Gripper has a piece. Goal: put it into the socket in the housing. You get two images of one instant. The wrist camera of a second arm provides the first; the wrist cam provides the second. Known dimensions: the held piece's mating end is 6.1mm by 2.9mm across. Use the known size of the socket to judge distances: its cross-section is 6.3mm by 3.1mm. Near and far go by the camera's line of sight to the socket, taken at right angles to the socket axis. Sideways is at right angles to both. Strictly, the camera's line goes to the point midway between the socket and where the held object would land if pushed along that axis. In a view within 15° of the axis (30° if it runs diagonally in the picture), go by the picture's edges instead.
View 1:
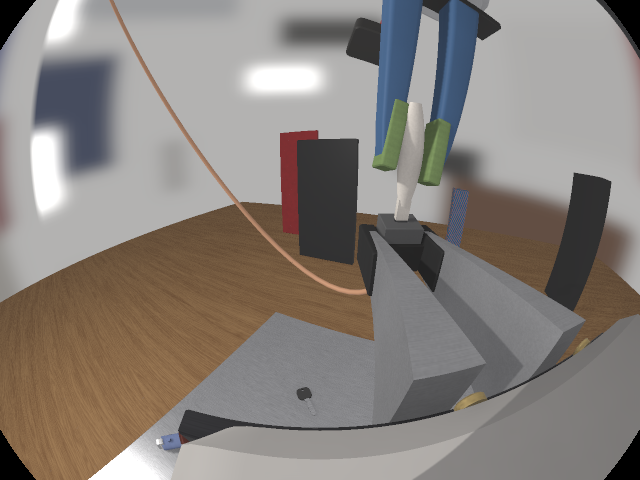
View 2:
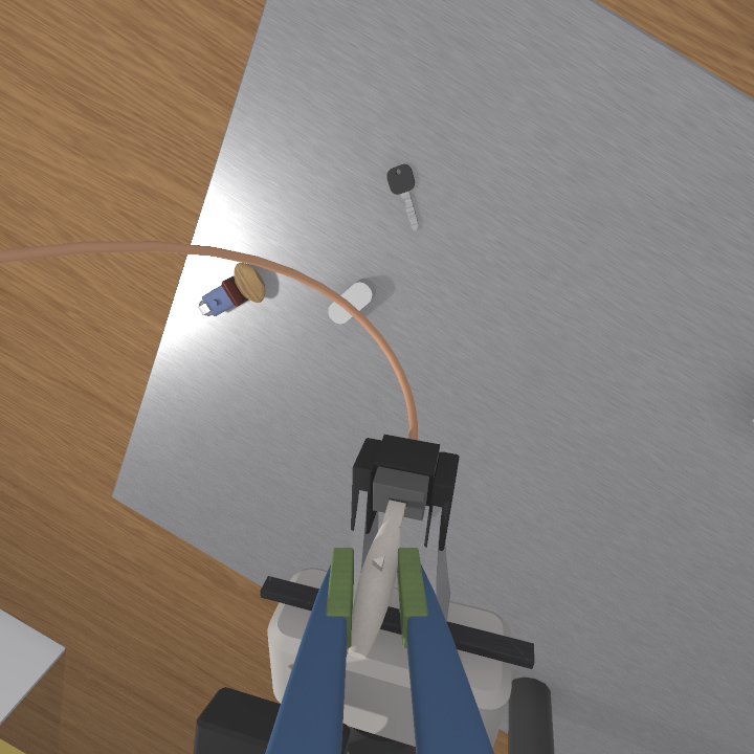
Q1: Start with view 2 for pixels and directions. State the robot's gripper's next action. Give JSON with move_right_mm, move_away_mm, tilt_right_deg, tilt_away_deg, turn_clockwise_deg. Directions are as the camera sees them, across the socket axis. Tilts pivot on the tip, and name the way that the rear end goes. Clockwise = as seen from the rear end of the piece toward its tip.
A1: {"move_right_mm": 0.0, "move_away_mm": 0.1, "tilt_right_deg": 0, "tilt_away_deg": 0, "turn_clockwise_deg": 0}
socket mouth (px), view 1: (400, 220)
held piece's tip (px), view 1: (400, 219)
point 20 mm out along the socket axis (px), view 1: (407, 179)
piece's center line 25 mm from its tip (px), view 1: (409, 167)
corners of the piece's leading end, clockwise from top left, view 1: (393, 217), (405, 217), (407, 220), (395, 220)
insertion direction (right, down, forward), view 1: [0.00, 0.85, 0.53]
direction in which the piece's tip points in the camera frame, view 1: [0.00, 0.84, 0.54]
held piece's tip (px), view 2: (397, 504)
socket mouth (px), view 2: (397, 502)
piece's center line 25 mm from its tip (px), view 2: (380, 566)
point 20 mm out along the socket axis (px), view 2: (384, 550)
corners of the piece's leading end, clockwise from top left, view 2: (389, 499), (406, 503), (405, 508), (388, 504)
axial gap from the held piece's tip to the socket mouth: 0.7 mm
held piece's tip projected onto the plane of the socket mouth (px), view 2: (397, 502)
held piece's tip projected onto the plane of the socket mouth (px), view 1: (400, 220)
